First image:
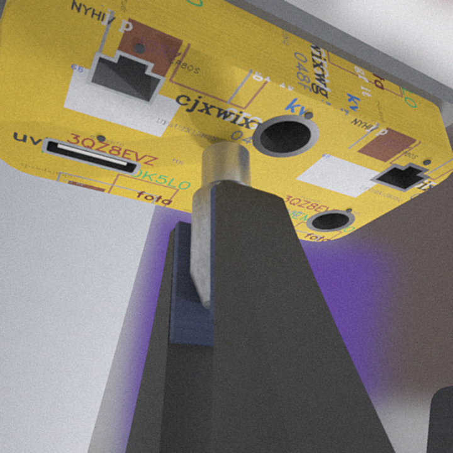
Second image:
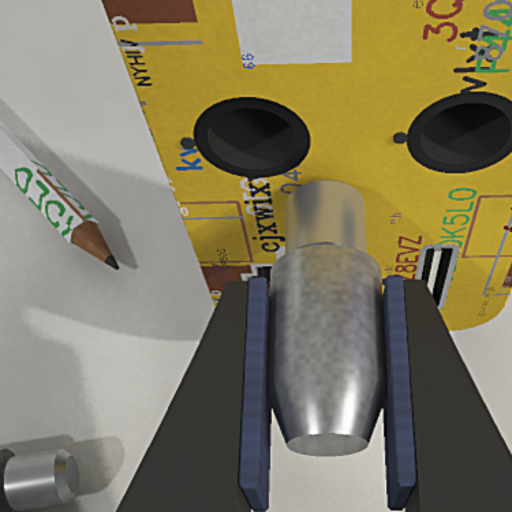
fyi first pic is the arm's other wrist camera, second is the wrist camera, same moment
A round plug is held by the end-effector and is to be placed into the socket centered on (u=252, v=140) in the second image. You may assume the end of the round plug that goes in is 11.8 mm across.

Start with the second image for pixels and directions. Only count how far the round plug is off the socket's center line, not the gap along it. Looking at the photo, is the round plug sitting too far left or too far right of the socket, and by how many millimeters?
Too far right, 10.7 mm
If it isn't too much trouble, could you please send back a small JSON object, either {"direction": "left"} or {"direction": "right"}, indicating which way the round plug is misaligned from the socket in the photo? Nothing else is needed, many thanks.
{"direction": "right"}
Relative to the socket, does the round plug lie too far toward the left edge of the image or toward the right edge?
It lies too far toward the right edge.
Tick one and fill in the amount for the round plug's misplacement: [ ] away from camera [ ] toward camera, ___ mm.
Away from camera, 10.2 mm
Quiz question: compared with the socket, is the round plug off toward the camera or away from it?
Away from it
